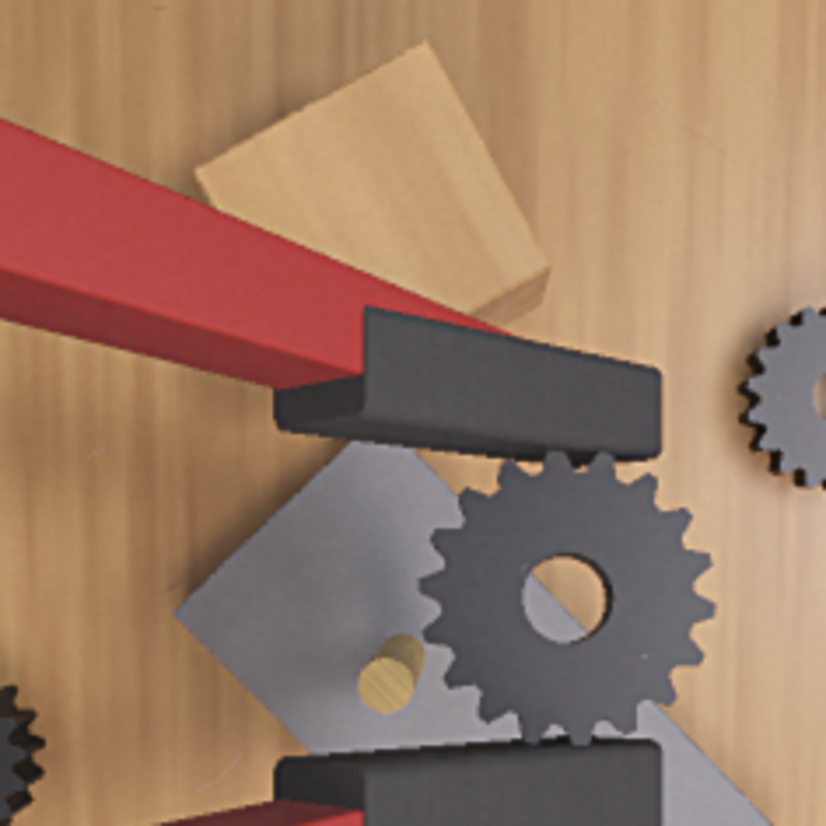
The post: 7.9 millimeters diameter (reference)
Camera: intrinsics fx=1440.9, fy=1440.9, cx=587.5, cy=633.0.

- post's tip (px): (385, 685)
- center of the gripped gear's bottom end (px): (562, 600)
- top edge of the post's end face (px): (385, 658)
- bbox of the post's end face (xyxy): [358, 658, 413, 713]
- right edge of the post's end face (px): (413, 685)
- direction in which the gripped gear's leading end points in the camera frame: [-0.07, 0.00, 1.00]
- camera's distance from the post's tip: 20.8 cm
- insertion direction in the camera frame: [-0.06, -0.09, 0.99]
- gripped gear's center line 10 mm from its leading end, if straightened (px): (567, 606)
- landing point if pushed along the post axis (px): (548, 580)

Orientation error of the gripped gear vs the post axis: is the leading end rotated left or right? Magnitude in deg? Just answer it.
left, 1°

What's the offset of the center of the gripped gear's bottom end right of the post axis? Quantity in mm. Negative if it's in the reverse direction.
+23.3

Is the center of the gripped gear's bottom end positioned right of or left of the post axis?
right

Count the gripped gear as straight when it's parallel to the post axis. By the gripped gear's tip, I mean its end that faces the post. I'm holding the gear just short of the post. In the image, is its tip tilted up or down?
Down

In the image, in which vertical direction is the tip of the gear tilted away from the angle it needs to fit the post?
Down

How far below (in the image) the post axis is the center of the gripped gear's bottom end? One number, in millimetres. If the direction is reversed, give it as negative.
-15.1

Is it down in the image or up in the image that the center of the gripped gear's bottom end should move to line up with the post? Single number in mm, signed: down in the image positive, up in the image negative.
+15.1
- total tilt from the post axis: 5°
